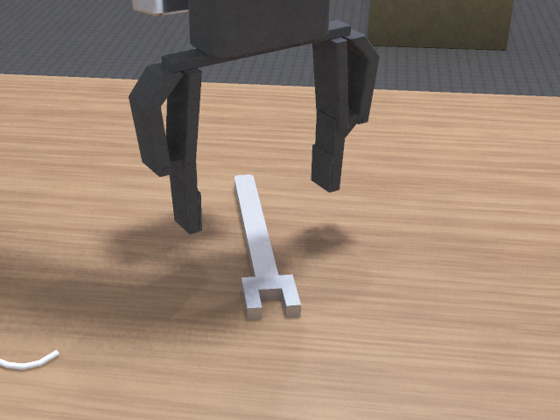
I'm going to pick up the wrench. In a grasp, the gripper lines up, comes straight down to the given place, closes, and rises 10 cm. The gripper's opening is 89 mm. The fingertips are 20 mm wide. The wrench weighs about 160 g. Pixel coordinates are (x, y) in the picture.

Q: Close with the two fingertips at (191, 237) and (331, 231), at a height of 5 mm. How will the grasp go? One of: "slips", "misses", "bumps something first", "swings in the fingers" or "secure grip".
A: secure grip
